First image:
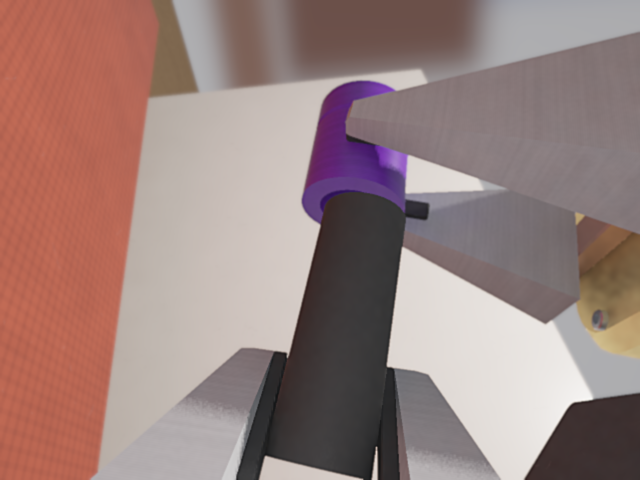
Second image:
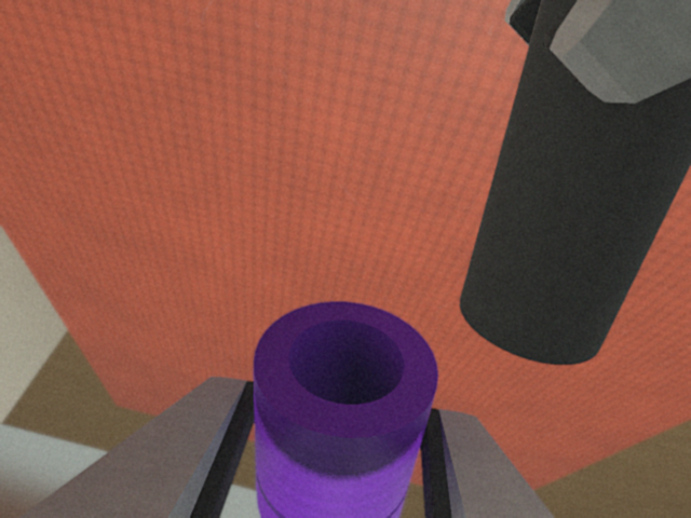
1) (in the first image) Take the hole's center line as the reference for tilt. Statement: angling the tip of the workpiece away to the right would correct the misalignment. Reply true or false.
false
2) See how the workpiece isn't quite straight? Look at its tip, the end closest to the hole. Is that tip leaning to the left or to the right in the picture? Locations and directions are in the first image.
Right
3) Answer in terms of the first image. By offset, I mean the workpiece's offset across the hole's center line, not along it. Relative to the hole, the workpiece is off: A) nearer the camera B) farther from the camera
A
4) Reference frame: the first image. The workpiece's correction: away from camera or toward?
Away from the camera.
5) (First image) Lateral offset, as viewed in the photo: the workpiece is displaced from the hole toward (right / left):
Right
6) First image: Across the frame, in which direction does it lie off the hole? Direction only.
right
